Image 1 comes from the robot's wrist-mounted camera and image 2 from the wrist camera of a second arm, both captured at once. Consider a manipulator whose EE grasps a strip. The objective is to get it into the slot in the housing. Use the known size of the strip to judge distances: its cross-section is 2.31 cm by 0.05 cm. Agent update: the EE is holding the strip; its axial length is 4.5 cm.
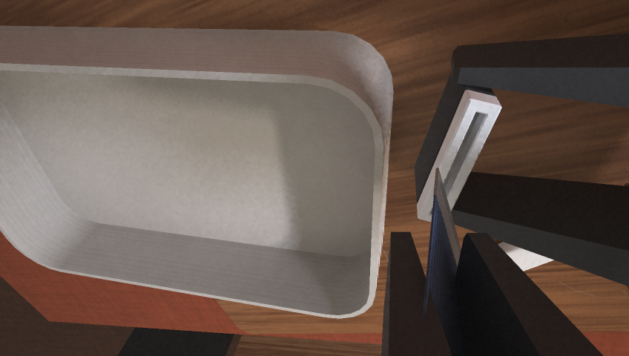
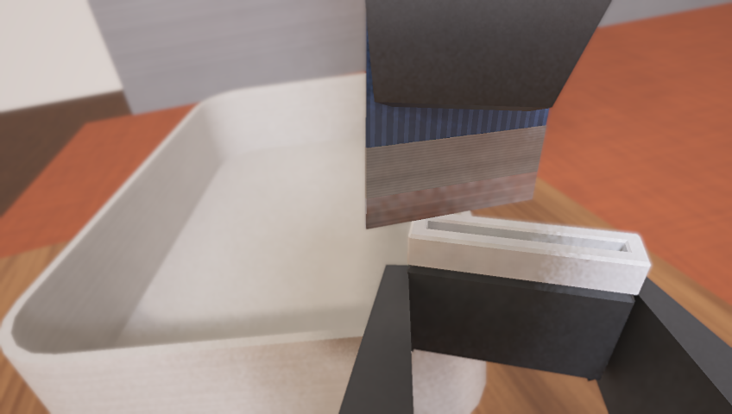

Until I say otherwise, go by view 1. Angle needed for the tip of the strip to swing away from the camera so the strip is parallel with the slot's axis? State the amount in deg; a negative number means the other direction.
-4
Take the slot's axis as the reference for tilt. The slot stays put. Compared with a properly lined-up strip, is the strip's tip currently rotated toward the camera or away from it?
The tip is rotated 4° away from the camera.
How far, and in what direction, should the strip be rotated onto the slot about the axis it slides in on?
33 degrees clockwise
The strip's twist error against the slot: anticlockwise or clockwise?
The twist error is anticlockwise.
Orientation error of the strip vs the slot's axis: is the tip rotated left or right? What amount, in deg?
Right, 6 deg
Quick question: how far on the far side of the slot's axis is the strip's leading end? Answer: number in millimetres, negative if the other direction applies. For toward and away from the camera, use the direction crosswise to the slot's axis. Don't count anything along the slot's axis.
8.8
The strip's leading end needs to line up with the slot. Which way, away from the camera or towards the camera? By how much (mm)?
Towards, 8.8 mm
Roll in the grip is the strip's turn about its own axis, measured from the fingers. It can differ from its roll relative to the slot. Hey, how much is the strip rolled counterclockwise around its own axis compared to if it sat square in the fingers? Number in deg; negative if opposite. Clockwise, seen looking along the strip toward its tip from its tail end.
21
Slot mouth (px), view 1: (455, 169)
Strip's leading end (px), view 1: (450, 216)
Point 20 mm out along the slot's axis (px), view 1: (470, 233)
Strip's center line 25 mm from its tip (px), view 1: (448, 308)
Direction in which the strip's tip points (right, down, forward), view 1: [0.29, -0.50, 0.81]
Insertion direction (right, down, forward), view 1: [0.17, -0.54, 0.82]
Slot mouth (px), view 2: (523, 233)
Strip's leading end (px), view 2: (453, 212)
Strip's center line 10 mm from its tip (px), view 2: (461, 135)
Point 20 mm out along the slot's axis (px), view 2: (556, 81)
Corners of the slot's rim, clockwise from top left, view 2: (428, 218), (625, 240), (628, 250), (426, 227)
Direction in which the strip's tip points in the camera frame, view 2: [0.00, 0.88, 0.48]
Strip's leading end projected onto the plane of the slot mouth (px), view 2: (450, 235)
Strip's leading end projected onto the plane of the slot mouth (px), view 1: (449, 206)
